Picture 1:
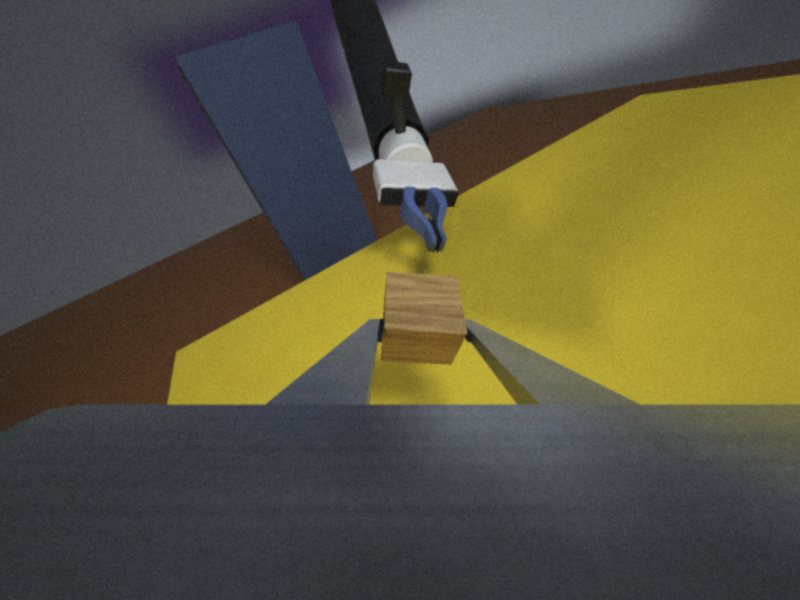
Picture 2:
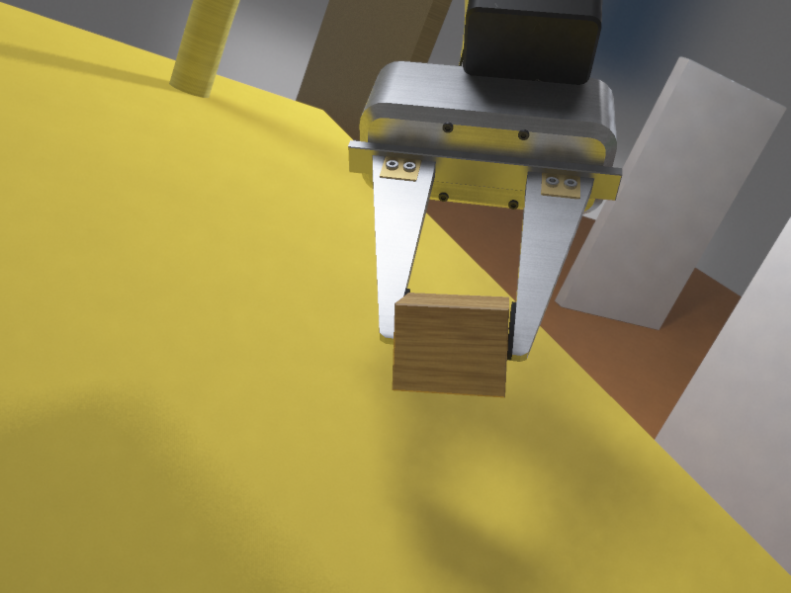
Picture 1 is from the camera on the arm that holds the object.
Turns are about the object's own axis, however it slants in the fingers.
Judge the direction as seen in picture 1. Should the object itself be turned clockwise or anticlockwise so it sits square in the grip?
Anticlockwise
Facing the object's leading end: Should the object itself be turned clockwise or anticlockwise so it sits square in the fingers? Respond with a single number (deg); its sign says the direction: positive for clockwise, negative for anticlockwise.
5
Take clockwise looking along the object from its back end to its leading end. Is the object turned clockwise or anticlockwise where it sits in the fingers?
Clockwise
